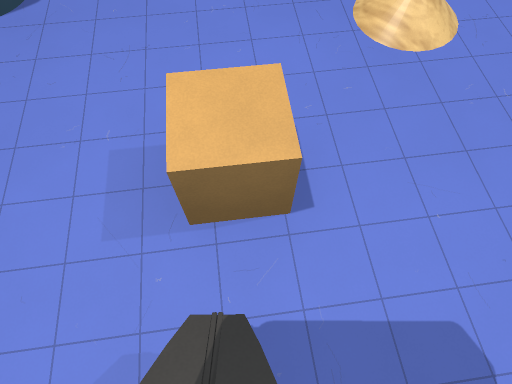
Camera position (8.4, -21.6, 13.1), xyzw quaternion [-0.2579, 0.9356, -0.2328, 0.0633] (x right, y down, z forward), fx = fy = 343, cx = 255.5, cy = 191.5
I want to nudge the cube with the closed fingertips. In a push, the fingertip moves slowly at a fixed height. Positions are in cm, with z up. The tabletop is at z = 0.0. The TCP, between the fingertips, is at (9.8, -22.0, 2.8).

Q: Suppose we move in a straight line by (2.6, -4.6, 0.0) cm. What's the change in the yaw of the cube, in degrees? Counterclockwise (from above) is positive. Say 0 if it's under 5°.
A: 0
